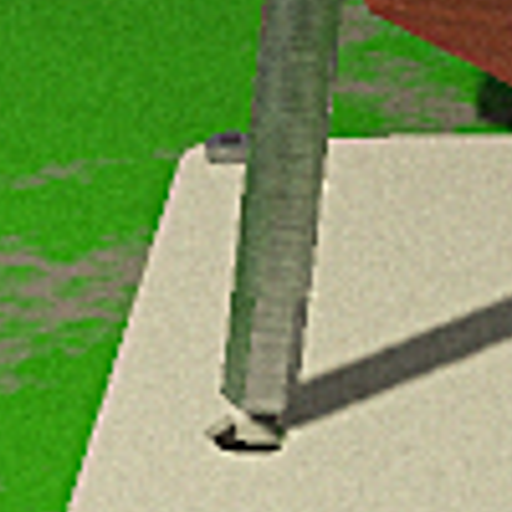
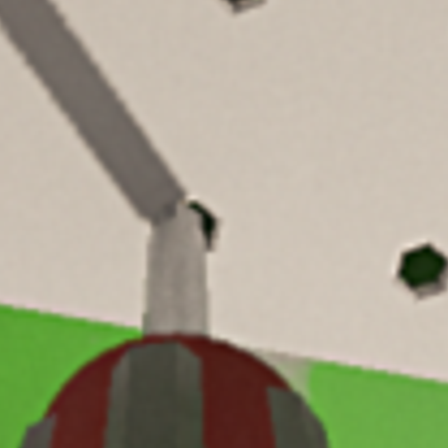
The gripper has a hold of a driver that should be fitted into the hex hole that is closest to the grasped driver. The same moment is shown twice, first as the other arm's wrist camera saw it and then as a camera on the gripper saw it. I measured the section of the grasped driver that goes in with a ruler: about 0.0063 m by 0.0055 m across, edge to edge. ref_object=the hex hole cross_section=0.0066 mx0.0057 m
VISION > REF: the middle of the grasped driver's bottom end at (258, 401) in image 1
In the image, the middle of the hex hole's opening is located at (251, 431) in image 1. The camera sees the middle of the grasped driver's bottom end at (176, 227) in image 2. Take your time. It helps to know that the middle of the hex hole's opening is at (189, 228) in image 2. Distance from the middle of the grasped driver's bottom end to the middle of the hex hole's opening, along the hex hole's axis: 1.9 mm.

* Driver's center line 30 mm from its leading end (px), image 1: (298, 47)
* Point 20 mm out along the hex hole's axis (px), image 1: (240, 198)
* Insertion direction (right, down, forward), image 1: [0.06, 0.97, 0.22]
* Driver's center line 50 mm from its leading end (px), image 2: (176, 344)
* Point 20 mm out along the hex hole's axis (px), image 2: (191, 296)
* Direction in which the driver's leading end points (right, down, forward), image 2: [0.00, -0.39, 0.92]
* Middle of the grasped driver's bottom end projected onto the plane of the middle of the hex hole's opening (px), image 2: (176, 221)
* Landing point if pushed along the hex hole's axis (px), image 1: (259, 422)
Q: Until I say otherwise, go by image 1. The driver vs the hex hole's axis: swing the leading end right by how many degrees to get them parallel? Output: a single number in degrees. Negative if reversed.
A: 9
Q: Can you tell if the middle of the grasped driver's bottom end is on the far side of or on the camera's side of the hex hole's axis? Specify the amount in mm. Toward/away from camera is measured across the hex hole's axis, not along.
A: Far side, 2 mm
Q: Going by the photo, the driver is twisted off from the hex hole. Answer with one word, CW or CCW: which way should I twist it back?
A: CW
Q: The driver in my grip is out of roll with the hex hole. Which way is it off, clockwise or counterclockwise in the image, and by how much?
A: Counterclockwise, by 11°.
